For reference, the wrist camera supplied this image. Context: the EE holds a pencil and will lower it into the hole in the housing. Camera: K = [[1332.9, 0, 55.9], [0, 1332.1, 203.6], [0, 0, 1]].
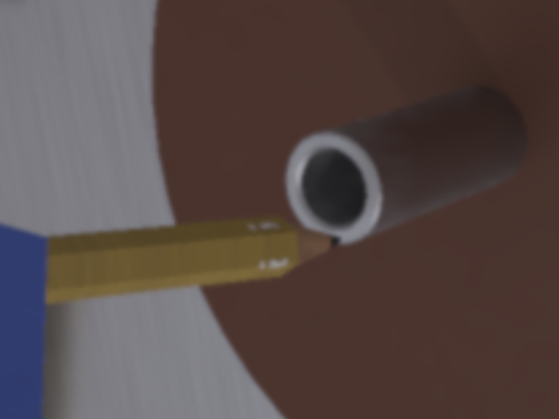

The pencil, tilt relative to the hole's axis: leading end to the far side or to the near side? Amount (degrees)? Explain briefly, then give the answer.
If it were straight, the pencil would be seen about 39° from end-on
It's seen about 46° from end-on
Its rear end leans 46 - 39 = 7° to the far side, so its leading end points to the near side
Final answer: 7 deg to the near side
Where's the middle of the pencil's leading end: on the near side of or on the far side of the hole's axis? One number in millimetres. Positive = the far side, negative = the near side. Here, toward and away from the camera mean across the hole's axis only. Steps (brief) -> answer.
Leading end at [339, 239], hole at [330, 188]
Gap along the axis ≈ 7.7 mm
Pushed straight in, it lands at [371, 227]
Its miss has a component of 24.1 px to the near side
Scale that way ≈ 5.54 px/mm
Offset = 24.1 / 5.54 = 4.4 mm
Final answer: -4.4
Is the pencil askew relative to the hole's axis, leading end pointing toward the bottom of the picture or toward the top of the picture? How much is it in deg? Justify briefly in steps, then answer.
Leading end at [339, 239]
30 mm back along its center line: [166, 257]
If it were straight, that would be at [195, 296]
The difference has a component of 46.8 px toward the top of the picture
At about 7.94 px/mm, that's 46.8 / 7.94 = 5.9 mm
Its rear end leans asin(5.9 / 30) = 11° that way, so its leading end points toward the bottom of the picture
Final answer: 11 deg down
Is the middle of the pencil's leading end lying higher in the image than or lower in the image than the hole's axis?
lower
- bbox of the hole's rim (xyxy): [298, 150, 364, 227]
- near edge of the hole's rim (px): [360, 177]
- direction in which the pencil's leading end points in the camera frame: [0.85, -0.06, 0.53]
